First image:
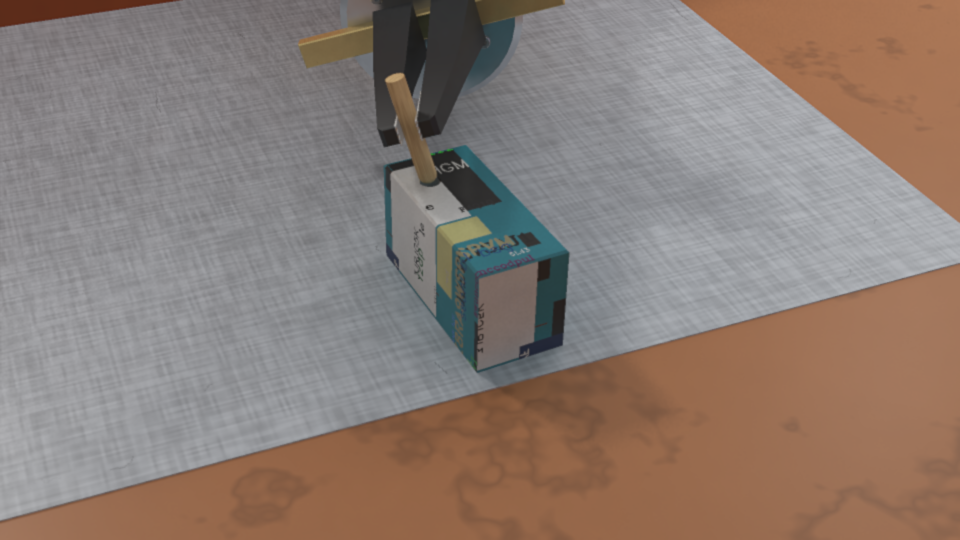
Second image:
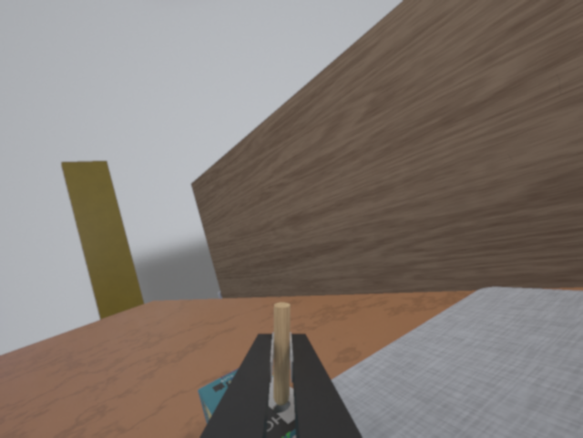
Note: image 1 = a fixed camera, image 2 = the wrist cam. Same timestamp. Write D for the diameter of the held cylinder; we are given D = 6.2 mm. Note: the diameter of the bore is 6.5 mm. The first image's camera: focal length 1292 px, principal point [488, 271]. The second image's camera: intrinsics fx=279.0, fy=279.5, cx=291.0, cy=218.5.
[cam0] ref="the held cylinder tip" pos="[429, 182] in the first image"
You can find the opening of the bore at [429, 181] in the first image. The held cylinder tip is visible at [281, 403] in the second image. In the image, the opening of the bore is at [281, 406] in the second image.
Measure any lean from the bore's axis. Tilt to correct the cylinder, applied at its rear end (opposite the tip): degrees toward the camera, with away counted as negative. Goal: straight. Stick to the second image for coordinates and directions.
-7°

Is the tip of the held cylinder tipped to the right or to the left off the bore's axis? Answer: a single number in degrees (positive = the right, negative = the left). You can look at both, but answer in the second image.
-16
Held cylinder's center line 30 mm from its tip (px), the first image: [402, 100]
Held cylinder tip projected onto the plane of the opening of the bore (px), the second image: [281, 404]
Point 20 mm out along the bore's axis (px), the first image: [429, 127]
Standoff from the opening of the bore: 0.0003 m

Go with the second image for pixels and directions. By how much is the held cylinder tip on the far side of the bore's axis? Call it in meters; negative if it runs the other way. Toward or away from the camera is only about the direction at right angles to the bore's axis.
+0.0012

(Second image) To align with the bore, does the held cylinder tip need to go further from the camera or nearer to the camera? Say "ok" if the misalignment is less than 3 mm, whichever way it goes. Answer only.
ok
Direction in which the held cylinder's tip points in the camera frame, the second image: [-0.01, 1.00, 0.01]
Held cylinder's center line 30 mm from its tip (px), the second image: [281, 325]
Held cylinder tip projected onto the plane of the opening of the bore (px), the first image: [429, 182]
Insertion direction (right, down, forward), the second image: [0.28, 0.96, -0.05]
